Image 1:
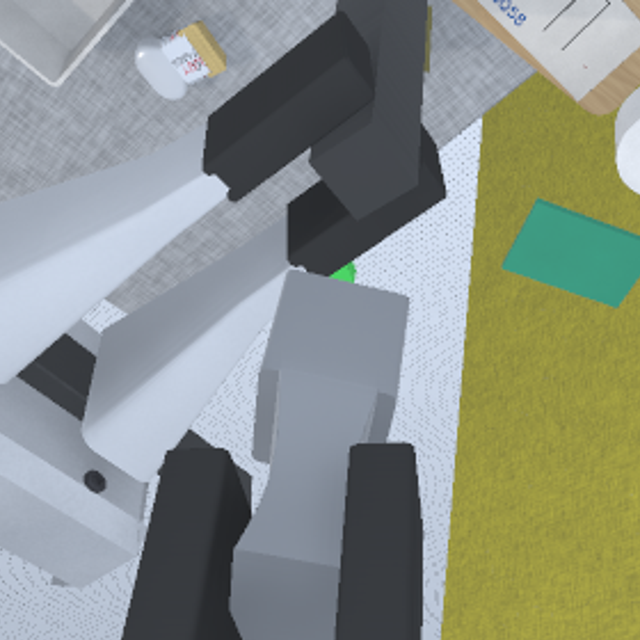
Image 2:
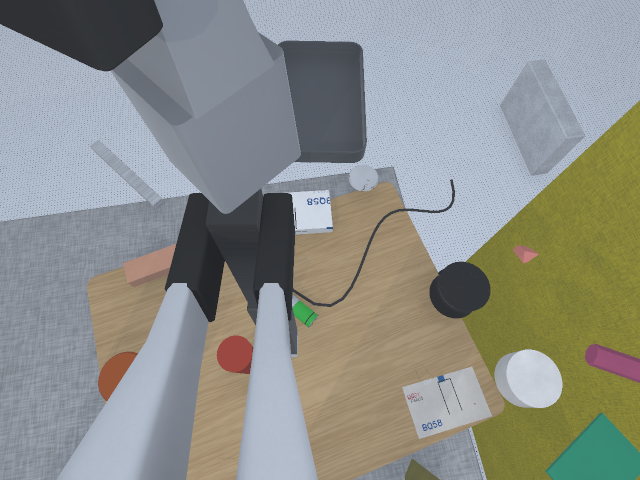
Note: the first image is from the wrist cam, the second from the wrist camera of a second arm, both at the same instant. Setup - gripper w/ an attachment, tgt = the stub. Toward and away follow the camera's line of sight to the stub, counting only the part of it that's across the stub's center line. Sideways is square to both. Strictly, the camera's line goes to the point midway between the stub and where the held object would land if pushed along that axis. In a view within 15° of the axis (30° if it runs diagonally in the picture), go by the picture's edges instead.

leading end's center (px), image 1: [341, 329]
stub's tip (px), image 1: [363, 174]
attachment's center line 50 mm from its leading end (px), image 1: [289, 589]
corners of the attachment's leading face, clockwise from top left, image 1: [286, 266], [411, 295], [389, 385], [276, 361]
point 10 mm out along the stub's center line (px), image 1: [359, 210]
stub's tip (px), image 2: [233, 202]
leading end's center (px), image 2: [234, 156]
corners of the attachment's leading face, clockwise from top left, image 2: [167, 158], [242, 105], [304, 154], [226, 217]
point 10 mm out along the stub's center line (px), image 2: [225, 180]
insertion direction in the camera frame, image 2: [0.00, 0.45, 0.89]
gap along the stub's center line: 27 mm
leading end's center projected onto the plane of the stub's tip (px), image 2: [255, 226]
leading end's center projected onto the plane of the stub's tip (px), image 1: [354, 222]
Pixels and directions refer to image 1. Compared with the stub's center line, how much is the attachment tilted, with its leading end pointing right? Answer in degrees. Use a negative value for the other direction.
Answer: 3
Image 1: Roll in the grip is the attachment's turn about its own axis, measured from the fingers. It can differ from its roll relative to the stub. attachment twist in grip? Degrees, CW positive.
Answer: +15°
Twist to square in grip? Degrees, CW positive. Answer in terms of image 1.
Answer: -15°
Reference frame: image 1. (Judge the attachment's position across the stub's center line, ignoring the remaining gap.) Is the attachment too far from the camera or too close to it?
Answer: Too far from the camera, by 10 mm.
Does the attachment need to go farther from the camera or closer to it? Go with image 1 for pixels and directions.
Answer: Closer to the camera, by 10 mm.
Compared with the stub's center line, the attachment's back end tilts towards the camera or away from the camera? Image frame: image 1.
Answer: towards
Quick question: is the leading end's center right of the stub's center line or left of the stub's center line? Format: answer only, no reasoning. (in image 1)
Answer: left
